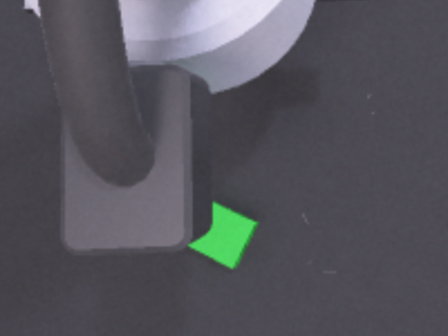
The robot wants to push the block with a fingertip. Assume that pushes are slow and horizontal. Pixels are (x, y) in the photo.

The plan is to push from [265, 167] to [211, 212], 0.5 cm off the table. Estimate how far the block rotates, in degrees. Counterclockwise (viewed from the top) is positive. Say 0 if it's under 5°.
28
